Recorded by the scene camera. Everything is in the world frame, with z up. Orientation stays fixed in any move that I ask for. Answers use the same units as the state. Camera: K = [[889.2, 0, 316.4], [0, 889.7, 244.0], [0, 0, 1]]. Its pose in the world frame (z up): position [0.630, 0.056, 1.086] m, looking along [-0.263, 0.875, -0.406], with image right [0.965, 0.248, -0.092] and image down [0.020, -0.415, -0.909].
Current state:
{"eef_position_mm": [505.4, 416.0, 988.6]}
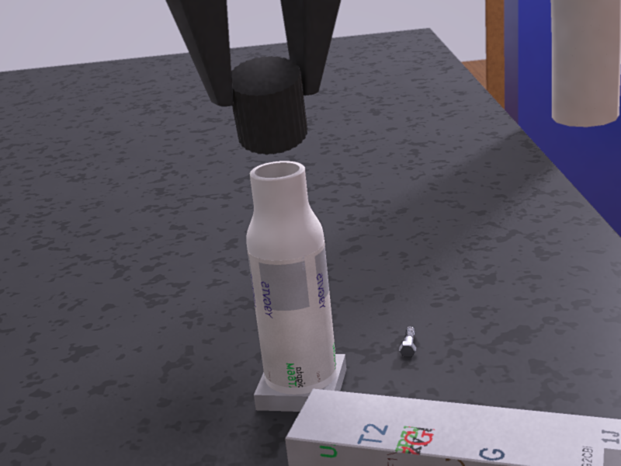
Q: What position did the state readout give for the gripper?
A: [505.4, 416.0, 988.6]
